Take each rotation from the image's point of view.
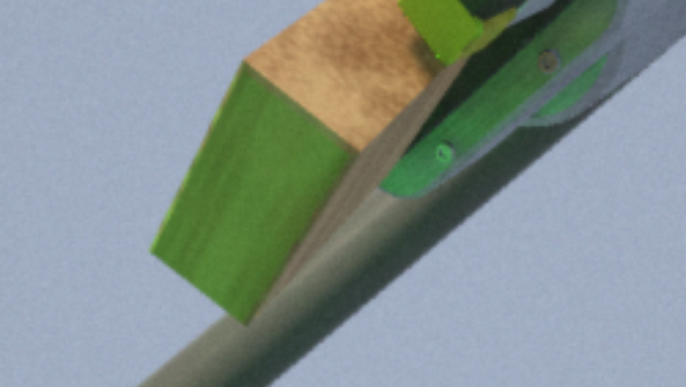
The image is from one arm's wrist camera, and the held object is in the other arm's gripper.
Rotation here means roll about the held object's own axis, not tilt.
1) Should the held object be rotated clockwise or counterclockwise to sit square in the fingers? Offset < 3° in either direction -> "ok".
Clockwise
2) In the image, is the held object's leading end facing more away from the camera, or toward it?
Toward
